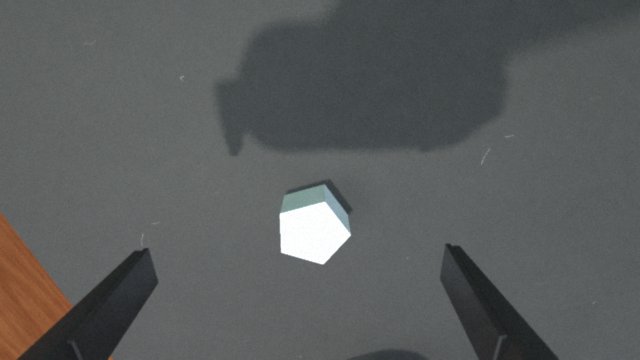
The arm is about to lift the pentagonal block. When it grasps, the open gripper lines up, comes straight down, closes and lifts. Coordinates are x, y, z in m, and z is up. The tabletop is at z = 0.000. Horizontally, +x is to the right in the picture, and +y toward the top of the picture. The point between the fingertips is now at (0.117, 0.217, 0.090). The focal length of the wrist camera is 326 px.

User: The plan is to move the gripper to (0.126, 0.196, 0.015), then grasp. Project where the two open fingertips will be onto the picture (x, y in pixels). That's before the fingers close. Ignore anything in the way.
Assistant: (237, 211) and (408, 208)

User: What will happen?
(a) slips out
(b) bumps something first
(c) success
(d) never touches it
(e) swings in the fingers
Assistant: c

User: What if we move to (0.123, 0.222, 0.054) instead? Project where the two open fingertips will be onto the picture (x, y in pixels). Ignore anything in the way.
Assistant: (204, 205) and (430, 201)

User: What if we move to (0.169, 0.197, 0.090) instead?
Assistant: (304, 310) and (574, 306)

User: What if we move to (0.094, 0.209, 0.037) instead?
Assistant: (162, 212) and (359, 208)
